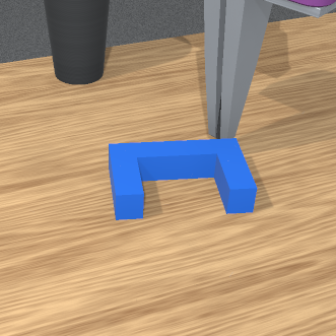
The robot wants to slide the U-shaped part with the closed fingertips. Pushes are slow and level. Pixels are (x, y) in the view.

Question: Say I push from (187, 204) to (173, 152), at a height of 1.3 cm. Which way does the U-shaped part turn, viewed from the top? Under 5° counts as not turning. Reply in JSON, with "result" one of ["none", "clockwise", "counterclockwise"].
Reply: {"result": "none"}
